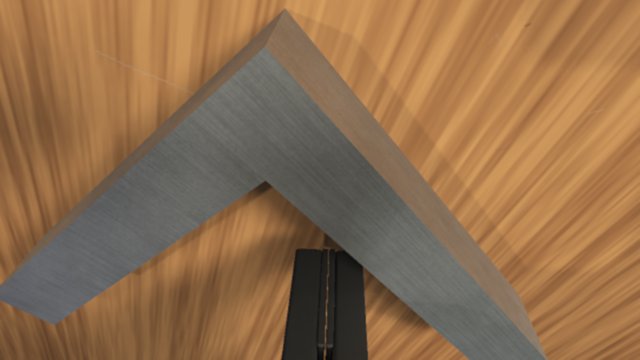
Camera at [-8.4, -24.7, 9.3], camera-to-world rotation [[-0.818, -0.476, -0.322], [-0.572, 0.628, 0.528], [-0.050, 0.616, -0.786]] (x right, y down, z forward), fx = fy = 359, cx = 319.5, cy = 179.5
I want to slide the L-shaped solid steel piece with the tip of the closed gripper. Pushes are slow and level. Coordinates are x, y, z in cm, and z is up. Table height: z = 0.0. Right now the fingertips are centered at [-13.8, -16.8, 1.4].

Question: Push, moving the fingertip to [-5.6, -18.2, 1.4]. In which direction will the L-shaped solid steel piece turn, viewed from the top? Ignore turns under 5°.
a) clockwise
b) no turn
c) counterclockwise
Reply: b
